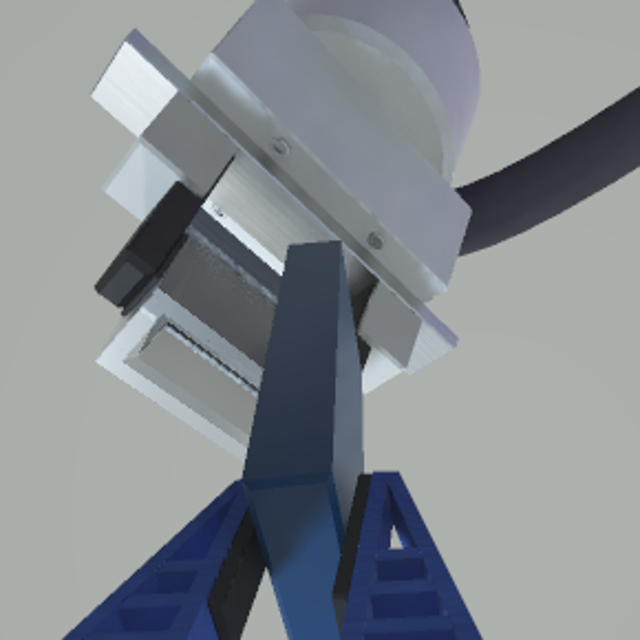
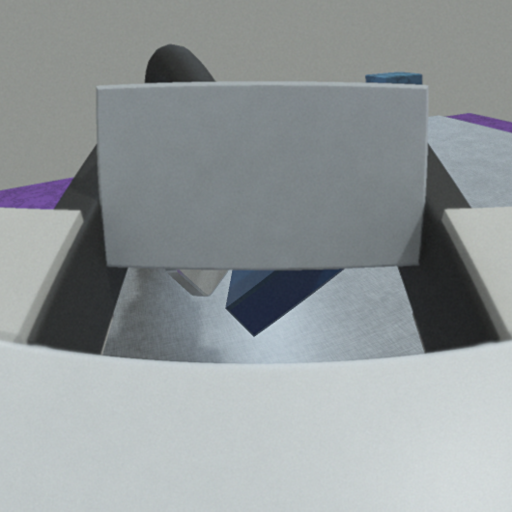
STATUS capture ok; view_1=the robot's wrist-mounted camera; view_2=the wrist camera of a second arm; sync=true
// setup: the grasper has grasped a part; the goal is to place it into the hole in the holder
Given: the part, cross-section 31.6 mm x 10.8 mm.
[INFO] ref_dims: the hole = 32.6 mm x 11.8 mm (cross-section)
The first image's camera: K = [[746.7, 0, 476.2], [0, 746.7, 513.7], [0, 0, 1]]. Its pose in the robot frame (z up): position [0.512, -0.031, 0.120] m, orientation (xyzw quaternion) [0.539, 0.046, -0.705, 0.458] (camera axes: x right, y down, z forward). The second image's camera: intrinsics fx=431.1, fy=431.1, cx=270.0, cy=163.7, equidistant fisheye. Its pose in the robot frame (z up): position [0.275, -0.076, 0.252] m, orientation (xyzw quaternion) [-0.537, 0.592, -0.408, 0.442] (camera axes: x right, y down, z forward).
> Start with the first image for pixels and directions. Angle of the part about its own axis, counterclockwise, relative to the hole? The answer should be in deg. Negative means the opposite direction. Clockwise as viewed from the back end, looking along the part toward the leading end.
-40
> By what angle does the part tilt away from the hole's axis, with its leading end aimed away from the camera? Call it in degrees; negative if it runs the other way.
0
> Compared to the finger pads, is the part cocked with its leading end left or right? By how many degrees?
6° left
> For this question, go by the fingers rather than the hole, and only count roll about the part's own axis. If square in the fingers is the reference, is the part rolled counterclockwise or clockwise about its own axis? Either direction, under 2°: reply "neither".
neither
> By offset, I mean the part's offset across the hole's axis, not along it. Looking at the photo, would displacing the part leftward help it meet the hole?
Yes
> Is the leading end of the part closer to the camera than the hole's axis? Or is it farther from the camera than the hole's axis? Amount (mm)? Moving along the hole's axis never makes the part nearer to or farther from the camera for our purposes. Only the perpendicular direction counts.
25.3 mm closer
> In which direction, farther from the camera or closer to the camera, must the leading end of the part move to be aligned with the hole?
farther
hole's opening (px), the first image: (213, 389)
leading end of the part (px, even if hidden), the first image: (327, 312)
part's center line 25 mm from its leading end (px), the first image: (324, 365)
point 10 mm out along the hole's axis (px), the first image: (207, 411)
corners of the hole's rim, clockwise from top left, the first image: (166, 325), (286, 414), (255, 445), (134, 361)
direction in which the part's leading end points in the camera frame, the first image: [-0.13, -0.62, 0.77]
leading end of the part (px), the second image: (289, 287)
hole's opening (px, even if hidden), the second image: (262, 153)
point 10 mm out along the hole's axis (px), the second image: (262, 149)
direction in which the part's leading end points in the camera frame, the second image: [0.02, 0.12, -0.99]
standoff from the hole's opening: 0.1 mm
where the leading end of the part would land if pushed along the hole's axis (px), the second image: (289, 288)
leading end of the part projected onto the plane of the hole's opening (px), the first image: (327, 312)
